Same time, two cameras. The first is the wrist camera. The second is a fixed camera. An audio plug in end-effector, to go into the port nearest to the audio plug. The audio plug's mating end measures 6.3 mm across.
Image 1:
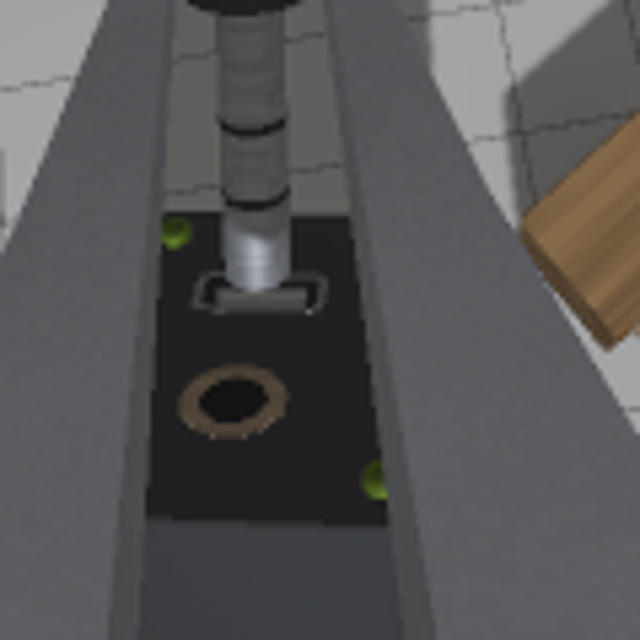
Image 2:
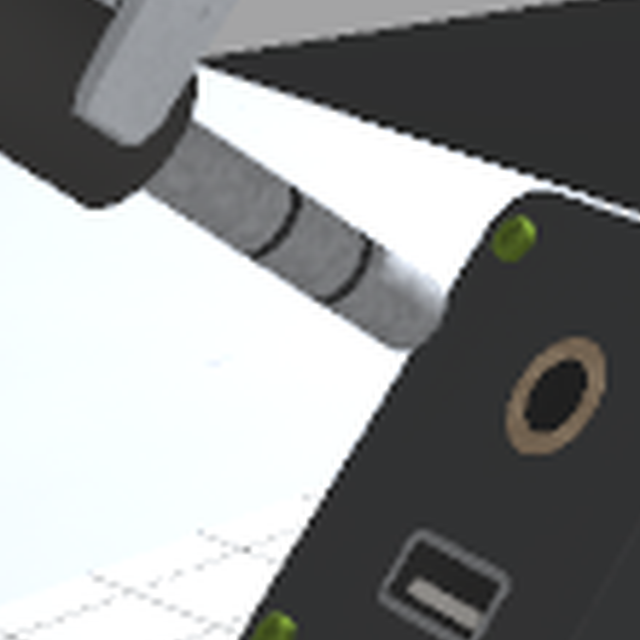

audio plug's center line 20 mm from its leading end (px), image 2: (236, 199)
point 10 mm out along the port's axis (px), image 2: (472, 340)
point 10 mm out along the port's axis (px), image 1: (229, 309)
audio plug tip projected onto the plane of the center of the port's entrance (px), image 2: (533, 394)
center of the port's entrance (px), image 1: (233, 400)
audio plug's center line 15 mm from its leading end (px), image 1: (253, 135)
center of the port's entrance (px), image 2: (556, 396)
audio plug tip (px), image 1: (258, 278)
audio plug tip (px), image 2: (422, 321)
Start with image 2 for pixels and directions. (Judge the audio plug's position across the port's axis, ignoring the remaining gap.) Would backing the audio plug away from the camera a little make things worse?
Yes
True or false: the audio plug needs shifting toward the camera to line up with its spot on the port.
True
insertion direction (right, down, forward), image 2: [0.58, 0.53, 0.62]
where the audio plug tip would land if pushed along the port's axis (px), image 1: (262, 397)
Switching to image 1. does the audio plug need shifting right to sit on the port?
no
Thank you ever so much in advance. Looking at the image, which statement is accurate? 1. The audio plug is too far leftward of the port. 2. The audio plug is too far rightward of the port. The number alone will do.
2
